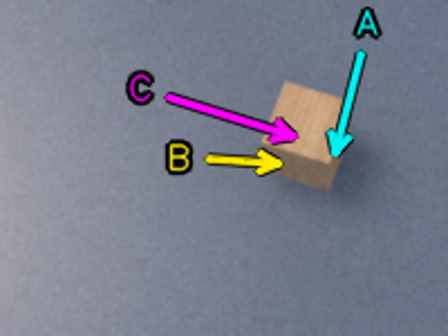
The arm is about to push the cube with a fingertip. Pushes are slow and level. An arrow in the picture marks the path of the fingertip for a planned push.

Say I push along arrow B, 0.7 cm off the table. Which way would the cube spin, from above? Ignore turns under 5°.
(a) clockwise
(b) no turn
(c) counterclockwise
c
